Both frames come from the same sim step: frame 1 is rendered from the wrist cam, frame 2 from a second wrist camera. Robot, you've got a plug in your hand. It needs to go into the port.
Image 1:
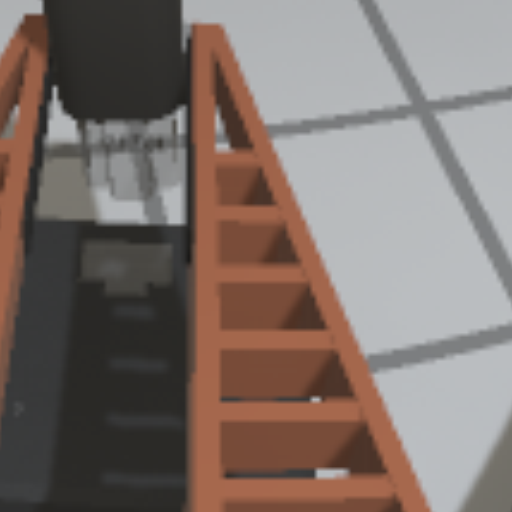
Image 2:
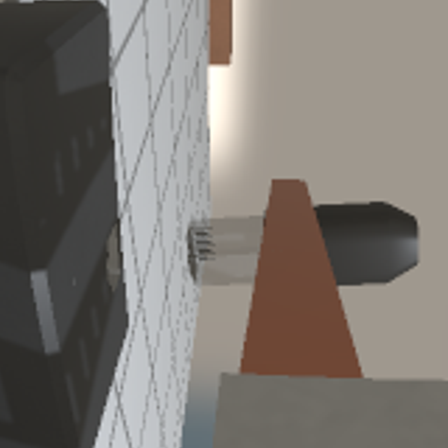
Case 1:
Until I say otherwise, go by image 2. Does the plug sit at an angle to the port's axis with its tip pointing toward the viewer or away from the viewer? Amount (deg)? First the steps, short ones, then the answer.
If it were straight, the plug would be seen about 84° from end-on
It's seen about 80° from end-on
Its rear end leans 84 - 80 = 4° toward the viewer, so its tip points away from the viewer
So: 4° away
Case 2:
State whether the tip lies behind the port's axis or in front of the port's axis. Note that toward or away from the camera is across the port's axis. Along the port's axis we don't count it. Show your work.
Image 2: tip at [191, 253], port at [114, 259]
Image 1: tip at [133, 172], port at [126, 262]
Let g be the gap along the axis, d the offset away from image 2's camera, and s the offset downward in image 2
s ≈ -1.9 mm
In image 2 it looks 15.4 mm out along the axis: 0.97 g + 0.22 d = 15.4
In image 1 it looks 0.2 mm across the axis (right is positive): 0.54 d + 0.84 s = 0.2
Solving: g = 15.1 mm, d = 3.3 mm
So: Behind
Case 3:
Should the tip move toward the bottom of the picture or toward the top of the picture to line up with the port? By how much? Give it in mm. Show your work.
Tip at [191, 253], port at [114, 259]
Gap along the axis ≈ 15.1 mm
Pushed straight in, it lands at [118, 249]
Its miss has a component of 9.4 px toward the top of the picture
Scale that way ≈ 5.02 px/mm
Offset = 9.4 / 5.02 = 1.9 mm
So: 1.9 mm down
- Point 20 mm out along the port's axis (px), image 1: [132, 167]
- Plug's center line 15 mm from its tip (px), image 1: [123, 91]
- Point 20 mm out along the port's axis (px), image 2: [214, 263]
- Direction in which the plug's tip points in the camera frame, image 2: [-1.00, 0.06, 0.04]
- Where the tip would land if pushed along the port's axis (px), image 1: [129, 242]
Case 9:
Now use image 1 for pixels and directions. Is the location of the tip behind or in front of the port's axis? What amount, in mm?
3.7 mm behind
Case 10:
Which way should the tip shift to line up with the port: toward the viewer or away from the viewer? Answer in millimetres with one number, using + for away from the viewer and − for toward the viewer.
-3.7
